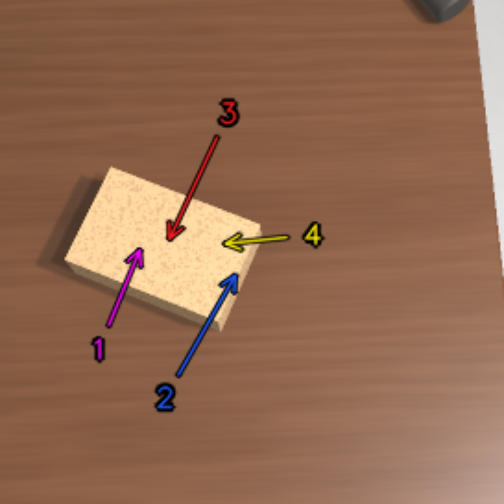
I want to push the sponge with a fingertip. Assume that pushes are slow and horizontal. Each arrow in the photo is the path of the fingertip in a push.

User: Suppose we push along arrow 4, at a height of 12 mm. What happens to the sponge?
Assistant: It slides along with almost no turn.
